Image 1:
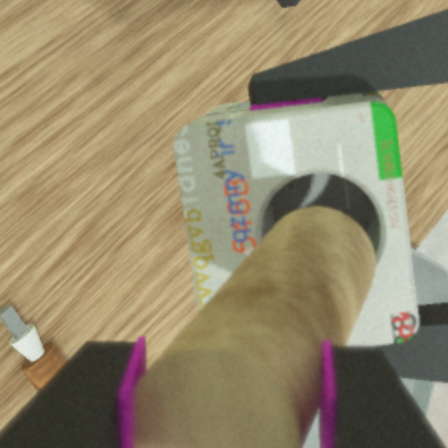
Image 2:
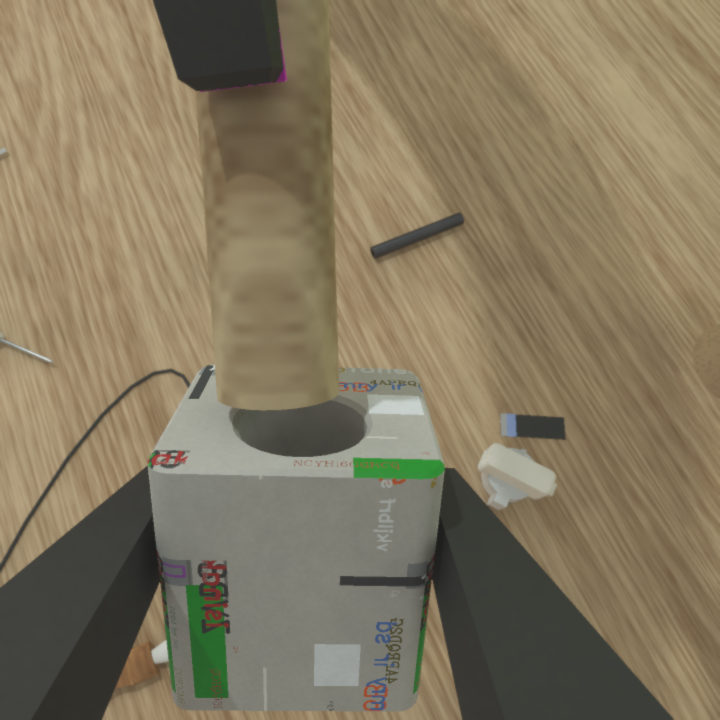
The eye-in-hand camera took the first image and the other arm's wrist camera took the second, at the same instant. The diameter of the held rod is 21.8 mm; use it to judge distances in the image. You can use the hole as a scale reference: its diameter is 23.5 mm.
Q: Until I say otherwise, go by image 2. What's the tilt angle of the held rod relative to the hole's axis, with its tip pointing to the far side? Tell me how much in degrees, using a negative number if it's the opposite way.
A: -11

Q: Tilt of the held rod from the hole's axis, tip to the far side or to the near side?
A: near side

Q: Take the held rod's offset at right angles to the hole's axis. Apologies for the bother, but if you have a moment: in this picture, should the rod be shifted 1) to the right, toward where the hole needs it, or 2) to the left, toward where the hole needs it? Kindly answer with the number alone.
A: 1

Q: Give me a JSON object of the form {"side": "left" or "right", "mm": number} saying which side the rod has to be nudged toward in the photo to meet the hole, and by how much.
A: {"side": "right", "mm": 4}

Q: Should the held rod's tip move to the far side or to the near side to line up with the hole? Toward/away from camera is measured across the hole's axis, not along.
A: near side

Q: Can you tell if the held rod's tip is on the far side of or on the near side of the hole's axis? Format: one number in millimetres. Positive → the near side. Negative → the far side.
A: -1

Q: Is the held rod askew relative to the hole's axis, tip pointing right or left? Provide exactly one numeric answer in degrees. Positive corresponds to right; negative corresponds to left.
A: 2

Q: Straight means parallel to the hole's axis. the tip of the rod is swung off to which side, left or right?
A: right
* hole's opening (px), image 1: [320, 233]
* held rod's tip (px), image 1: [319, 262]
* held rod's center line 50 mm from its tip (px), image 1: [247, 376]
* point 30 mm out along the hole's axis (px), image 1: [317, 272]
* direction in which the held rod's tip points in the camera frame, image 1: [0.18, -0.24, 0.95]
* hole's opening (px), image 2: [303, 420]
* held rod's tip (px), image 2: [278, 393]
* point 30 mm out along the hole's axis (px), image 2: [304, 257]
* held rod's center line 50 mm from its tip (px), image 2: [264, 97]
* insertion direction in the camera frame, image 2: [-0.05, 0.93, 0.38]
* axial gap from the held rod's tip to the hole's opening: 5 mm
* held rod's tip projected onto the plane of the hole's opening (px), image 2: [279, 417]
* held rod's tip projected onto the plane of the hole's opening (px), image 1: [319, 256]

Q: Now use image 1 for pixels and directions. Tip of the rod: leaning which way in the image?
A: Right

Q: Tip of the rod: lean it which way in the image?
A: Left
